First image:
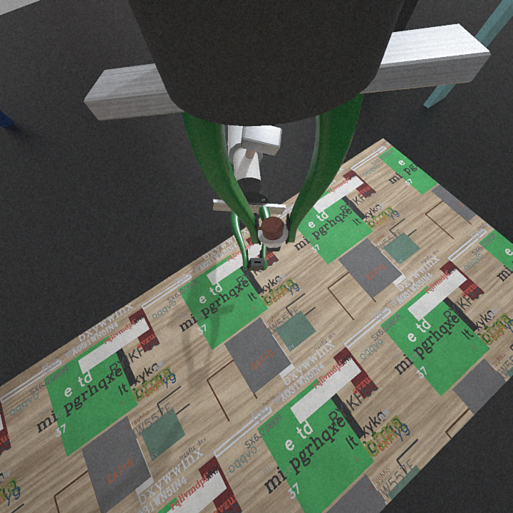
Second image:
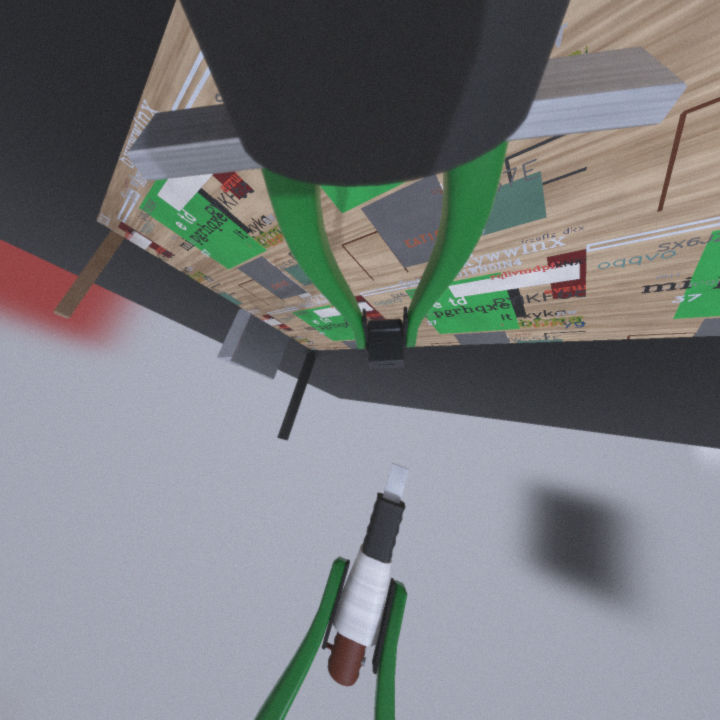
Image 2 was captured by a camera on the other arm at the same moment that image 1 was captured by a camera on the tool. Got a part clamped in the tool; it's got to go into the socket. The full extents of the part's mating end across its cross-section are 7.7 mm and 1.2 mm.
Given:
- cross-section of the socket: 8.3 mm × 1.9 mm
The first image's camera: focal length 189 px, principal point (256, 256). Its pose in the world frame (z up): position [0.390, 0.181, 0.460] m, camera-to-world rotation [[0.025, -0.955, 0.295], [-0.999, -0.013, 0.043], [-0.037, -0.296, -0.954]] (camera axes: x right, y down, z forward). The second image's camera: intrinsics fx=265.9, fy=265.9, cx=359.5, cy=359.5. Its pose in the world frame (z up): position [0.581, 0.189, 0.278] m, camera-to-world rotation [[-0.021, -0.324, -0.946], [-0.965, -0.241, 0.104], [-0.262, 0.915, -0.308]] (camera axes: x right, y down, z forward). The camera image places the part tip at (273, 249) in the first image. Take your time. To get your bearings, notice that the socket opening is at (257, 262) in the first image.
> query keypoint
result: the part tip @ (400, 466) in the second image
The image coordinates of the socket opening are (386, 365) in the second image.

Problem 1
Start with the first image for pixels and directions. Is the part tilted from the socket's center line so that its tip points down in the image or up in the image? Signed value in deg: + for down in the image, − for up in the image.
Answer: -10

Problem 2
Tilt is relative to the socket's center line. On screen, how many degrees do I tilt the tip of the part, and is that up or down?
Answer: 10°, down

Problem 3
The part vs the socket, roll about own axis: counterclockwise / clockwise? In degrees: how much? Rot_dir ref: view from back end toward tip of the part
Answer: Unclear from this view: somewhere between 13° clockwise and 27° counterclockwise. I'd look again from closer, or from another side.

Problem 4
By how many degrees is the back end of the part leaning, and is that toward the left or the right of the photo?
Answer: 18°, toward the left.

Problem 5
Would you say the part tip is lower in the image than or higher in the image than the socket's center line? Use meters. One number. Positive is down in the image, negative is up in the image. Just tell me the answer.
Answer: -0.0007

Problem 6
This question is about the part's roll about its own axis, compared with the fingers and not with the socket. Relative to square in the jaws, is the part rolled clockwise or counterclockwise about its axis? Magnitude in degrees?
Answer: Hard to tell from this view: probably between 22° clockwise and 17° counterclockwise. A closer look or another angle would help.

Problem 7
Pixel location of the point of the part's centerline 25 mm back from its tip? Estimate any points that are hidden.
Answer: (273, 244)

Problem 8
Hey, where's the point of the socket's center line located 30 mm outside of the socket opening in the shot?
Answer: (264, 254)

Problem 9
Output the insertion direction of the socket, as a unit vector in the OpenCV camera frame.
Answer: [-0.23, 0.29, 0.93]

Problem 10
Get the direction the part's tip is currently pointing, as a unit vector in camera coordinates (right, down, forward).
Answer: [0.09, 0.13, 0.99]

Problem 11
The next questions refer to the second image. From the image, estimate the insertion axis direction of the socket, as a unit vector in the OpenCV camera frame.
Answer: [0.00, -0.94, 0.33]

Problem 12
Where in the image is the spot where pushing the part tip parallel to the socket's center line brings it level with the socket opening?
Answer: (395, 364)

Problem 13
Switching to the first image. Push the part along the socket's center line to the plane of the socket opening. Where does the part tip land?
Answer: (261, 261)

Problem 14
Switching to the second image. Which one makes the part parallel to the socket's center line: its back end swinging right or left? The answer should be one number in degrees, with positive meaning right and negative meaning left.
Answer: +19

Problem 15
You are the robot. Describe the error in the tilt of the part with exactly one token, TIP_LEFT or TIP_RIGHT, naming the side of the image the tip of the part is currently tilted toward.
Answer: TIP_RIGHT
